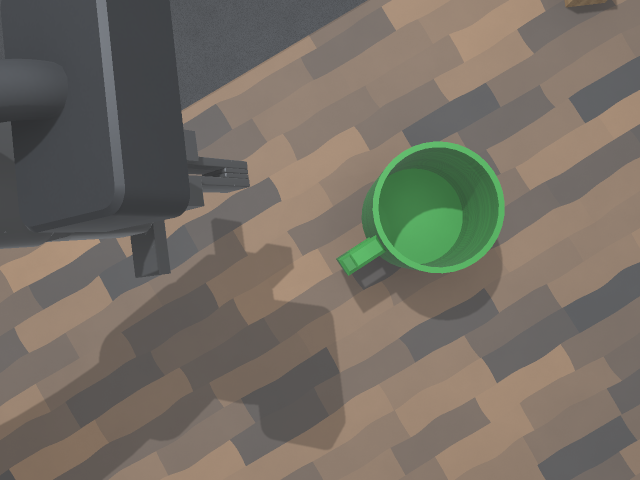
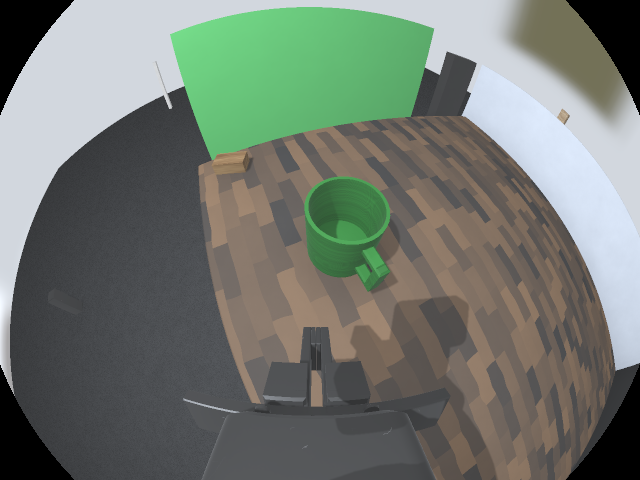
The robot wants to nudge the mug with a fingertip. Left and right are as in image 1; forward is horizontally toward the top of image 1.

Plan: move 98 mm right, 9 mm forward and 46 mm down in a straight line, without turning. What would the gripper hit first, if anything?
The mug
